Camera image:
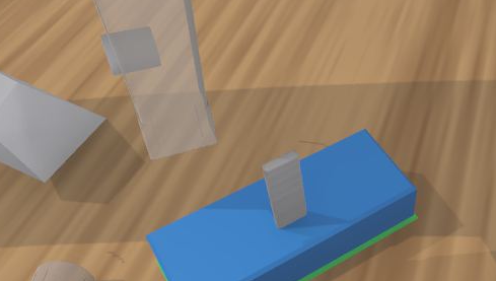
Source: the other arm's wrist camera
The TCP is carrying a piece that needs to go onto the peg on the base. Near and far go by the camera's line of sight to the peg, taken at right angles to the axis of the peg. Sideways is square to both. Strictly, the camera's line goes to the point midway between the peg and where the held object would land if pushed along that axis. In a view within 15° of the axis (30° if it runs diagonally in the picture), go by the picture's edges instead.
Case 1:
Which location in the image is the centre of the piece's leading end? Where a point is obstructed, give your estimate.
(181, 143)
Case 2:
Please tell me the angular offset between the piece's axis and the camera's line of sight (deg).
58
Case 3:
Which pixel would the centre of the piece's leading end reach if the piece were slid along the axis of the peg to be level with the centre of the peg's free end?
(185, 153)
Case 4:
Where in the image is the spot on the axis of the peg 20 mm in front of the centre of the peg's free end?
(267, 93)
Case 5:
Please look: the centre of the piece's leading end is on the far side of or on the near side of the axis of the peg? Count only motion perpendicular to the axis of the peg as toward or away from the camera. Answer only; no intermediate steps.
far side
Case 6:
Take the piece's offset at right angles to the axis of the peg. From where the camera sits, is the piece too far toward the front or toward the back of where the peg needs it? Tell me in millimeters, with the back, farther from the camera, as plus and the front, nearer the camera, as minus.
+8.7 mm
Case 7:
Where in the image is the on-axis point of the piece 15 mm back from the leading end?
(164, 80)
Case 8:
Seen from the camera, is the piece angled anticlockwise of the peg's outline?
No
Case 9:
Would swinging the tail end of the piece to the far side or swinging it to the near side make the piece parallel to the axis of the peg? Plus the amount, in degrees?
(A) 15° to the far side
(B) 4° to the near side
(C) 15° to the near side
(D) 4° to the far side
C
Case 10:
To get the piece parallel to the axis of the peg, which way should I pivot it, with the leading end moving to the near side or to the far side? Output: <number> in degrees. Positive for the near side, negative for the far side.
-15
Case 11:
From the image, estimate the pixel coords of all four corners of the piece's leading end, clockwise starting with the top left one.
(145, 142), (209, 126), (218, 143), (151, 161)
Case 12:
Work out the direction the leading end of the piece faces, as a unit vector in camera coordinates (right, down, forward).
[0.00, 0.77, 0.64]
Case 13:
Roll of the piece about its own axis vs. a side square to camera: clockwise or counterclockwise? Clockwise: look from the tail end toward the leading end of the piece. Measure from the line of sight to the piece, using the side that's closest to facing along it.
counterclockwise
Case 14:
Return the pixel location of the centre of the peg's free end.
(280, 159)
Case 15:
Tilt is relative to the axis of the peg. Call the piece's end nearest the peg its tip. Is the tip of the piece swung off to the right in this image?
No.
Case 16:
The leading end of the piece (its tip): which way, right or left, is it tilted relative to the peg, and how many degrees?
Left, 4°
